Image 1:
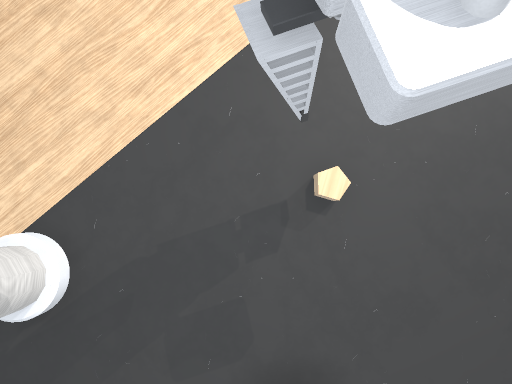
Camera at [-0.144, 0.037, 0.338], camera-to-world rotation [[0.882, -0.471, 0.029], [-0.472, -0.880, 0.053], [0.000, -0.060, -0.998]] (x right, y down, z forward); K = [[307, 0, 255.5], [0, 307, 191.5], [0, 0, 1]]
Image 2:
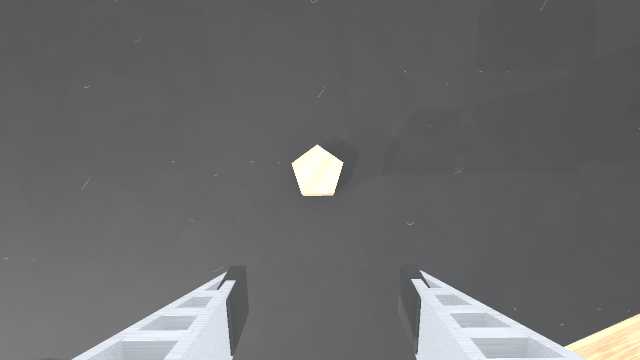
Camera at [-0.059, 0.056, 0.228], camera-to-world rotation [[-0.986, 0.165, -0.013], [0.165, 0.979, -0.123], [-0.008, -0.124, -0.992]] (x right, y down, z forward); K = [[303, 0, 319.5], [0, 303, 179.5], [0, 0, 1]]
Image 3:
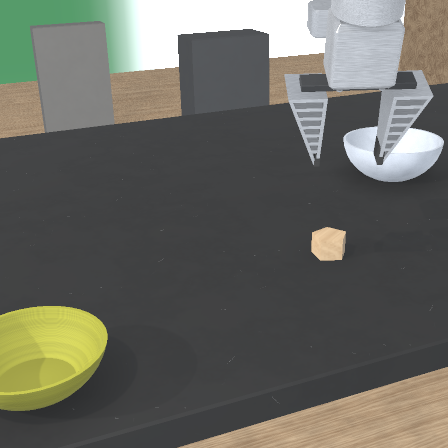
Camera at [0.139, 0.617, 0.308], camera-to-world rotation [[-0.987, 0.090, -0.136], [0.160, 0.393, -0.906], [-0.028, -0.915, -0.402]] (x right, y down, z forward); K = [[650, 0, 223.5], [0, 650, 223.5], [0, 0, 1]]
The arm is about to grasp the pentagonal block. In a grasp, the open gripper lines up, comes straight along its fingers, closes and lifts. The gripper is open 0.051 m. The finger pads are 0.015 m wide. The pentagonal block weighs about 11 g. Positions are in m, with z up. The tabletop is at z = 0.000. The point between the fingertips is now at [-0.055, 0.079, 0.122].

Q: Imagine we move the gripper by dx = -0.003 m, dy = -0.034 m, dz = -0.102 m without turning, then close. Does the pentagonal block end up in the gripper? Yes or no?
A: No

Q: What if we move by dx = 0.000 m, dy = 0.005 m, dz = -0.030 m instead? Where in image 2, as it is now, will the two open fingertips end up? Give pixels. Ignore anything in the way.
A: [266, 285] and [383, 284]

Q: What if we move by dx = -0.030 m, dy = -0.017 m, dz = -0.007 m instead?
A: [325, 224] and [463, 222]

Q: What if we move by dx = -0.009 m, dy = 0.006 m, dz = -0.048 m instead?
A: [291, 276] and [394, 275]

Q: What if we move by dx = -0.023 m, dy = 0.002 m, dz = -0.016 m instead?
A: [316, 275] and [446, 273]
